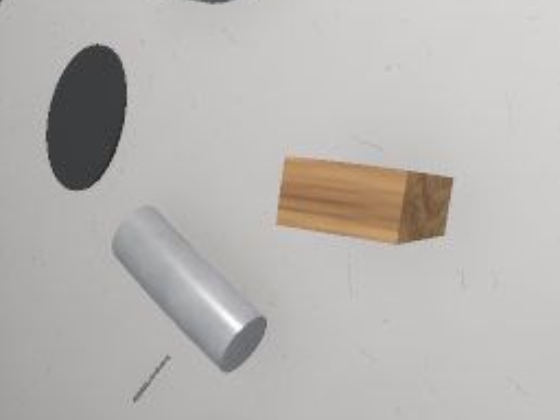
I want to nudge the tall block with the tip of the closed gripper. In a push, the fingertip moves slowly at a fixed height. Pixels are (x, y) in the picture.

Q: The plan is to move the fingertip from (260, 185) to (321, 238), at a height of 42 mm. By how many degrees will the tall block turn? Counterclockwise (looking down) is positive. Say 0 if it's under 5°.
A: 27
